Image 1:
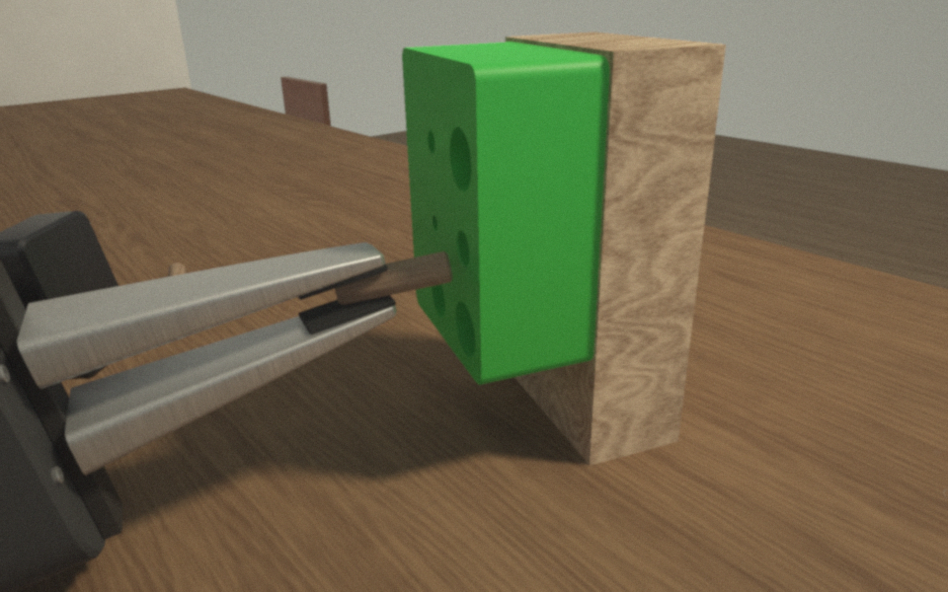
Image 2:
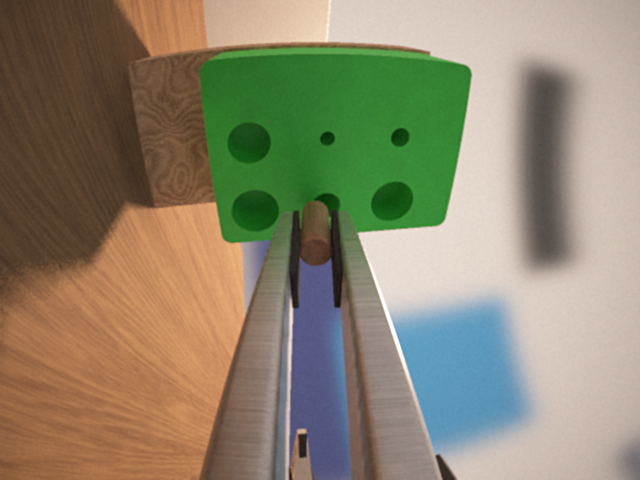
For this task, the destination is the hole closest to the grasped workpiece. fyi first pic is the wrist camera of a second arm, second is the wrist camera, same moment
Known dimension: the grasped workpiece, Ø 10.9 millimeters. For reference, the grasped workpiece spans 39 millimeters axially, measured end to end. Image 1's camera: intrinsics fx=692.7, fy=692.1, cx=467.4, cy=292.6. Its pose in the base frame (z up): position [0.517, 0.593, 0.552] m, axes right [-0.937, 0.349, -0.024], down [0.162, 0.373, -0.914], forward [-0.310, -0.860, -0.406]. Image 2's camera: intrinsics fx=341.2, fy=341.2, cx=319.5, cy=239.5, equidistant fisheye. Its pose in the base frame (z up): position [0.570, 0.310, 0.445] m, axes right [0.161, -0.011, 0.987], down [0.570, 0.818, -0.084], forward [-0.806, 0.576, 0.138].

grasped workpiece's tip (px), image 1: (450, 266)
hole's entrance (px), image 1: (462, 249)
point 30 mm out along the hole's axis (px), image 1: (377, 262)
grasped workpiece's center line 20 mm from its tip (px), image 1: (392, 278)
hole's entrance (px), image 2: (326, 206)
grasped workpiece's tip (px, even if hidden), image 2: (315, 212)
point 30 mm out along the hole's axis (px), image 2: (340, 246)
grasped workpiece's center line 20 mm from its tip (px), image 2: (315, 229)
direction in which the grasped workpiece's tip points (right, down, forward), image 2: [-0.02, -0.39, 0.92]
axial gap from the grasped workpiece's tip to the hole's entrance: 4.8 mm
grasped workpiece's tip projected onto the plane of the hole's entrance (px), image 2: (313, 206)
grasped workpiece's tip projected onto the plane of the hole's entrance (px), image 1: (463, 264)
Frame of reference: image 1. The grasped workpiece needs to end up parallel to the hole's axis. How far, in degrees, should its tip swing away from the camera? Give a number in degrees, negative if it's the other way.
14
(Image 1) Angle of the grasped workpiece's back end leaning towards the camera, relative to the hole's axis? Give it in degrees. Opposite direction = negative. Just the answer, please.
-14
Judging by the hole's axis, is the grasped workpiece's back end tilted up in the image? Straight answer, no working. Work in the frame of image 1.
no
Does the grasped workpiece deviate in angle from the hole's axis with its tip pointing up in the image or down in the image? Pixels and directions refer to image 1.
up
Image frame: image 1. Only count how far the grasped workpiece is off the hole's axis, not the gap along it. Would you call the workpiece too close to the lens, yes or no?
No
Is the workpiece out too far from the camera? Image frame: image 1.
Yes
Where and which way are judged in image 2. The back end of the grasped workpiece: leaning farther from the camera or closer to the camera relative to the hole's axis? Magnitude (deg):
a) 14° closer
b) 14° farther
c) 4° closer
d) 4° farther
a
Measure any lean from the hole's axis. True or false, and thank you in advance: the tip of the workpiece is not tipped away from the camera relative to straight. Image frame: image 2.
False
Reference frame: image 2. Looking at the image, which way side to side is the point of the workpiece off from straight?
Right
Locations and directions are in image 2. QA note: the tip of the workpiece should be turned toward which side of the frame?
Left
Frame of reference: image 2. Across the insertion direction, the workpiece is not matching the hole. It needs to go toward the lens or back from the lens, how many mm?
Back from the lens, 1.6 mm.
